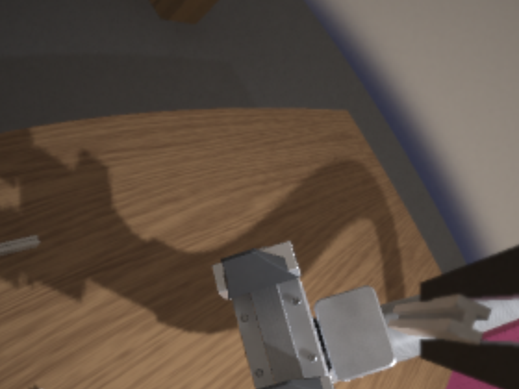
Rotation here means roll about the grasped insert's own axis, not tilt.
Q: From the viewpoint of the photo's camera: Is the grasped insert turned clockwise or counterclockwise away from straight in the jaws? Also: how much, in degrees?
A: clockwise, 21.2°

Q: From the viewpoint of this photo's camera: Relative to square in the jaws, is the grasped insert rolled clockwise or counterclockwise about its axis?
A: clockwise

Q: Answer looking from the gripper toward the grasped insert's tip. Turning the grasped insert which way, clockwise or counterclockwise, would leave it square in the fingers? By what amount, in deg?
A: counterclockwise, 21.2°

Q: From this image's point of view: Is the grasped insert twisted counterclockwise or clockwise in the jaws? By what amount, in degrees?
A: clockwise, 21.2°
